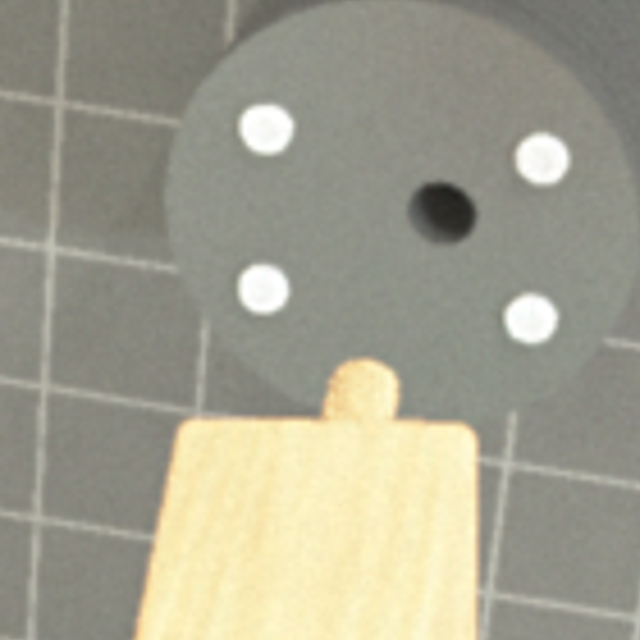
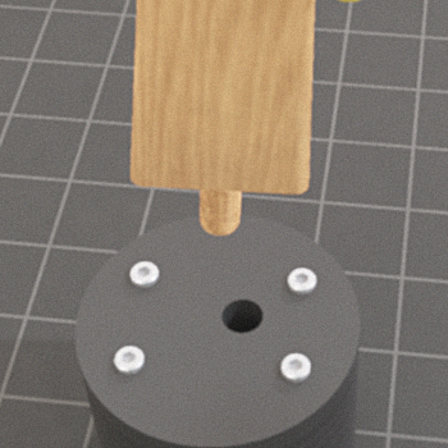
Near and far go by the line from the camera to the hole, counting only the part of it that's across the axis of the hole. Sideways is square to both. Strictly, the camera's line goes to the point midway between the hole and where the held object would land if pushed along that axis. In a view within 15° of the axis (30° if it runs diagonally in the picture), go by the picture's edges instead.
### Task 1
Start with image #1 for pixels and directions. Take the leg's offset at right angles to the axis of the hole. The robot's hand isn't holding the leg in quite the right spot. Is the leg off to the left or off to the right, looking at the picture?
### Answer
It's off to the left.
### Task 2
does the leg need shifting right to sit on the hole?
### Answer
yes
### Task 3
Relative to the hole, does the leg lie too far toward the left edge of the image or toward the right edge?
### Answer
It lies too far toward the left edge.
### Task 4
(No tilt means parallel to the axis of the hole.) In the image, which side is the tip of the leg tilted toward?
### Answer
Left
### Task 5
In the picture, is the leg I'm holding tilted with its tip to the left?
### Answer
Yes
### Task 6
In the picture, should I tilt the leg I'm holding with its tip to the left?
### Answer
No
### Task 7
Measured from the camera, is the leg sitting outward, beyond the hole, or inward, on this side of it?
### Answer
Outward
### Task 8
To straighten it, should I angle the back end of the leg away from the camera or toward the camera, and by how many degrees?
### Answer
Toward the camera, 2 degrees
